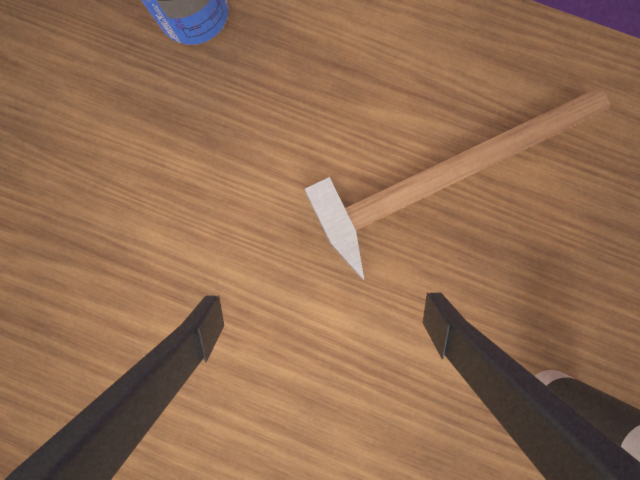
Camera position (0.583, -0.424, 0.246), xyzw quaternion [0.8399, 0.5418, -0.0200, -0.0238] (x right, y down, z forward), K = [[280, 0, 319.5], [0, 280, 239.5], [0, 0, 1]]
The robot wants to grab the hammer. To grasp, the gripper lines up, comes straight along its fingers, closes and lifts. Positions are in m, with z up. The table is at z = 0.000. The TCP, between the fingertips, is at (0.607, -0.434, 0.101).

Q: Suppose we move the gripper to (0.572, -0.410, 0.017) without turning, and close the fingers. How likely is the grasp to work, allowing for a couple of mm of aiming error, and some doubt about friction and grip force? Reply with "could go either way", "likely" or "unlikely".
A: could go either way

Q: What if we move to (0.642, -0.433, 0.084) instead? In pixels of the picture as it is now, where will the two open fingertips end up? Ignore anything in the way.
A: (260, 362) and (442, 359)

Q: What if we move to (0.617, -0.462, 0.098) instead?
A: (182, 350) and (381, 348)

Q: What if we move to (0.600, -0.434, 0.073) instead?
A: (233, 291) and (402, 288)

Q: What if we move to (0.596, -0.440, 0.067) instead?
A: (226, 289) and (388, 286)

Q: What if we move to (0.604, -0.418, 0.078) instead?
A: (259, 287) and (432, 284)

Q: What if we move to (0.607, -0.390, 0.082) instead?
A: (303, 273) and (481, 270)

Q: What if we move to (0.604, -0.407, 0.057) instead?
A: (281, 278) and (435, 275)

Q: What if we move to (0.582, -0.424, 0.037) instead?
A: (252, 257) and (391, 255)
